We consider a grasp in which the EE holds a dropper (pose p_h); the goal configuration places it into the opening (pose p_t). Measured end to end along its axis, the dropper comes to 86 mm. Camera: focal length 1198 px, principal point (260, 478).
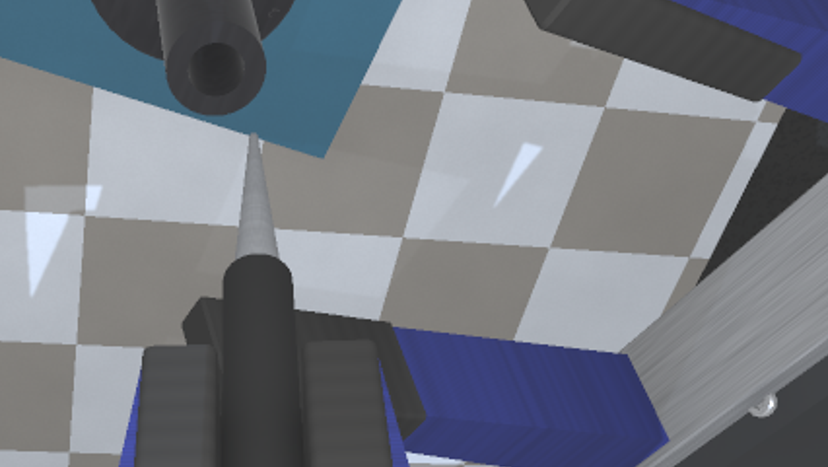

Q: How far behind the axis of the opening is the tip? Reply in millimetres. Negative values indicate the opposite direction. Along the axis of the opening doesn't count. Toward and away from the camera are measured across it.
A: 7.3
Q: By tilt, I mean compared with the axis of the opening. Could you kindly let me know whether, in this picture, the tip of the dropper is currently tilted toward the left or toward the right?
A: The tip is tilted toward the right.
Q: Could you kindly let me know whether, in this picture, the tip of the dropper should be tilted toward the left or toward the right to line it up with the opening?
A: The tip should be tilted toward the left.
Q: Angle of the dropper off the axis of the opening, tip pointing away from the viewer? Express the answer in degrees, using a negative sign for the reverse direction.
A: 1
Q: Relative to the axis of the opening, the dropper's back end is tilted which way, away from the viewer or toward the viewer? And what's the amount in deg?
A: Toward, 1°
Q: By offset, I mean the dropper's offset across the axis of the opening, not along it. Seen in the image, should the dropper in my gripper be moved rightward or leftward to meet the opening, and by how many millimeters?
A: Leftward, 3.1 mm
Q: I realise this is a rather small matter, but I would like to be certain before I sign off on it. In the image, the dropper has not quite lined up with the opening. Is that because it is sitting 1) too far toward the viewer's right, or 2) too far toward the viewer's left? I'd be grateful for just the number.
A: 1
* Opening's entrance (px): (216, 69)
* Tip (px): (253, 136)
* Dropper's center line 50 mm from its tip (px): (260, 383)
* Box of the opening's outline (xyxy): [187, 42, 244, 96]
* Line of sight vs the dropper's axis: 30°
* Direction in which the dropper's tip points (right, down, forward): [-0.02, -0.72, 0.70]
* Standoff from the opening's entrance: 6.2 mm
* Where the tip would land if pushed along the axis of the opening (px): (248, 113)
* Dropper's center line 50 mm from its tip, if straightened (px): (307, 383)
